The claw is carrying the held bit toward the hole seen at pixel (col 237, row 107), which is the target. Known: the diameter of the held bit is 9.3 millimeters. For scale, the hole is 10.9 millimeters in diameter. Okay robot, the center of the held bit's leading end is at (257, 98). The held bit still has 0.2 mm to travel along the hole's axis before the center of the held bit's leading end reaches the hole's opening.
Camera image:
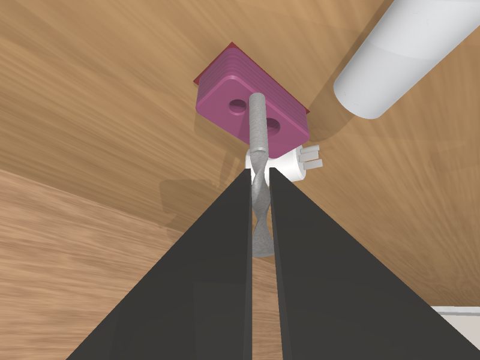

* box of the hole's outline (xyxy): [228, 100, 246, 114]
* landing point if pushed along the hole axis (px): (257, 97)
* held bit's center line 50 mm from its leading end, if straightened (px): (259, 169)
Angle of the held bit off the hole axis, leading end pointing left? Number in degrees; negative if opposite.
0
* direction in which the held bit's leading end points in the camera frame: [0.01, -0.85, 0.52]
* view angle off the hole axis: 43°
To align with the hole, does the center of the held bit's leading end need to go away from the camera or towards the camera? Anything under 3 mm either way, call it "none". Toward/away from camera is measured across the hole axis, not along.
away
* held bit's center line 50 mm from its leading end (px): (259, 169)
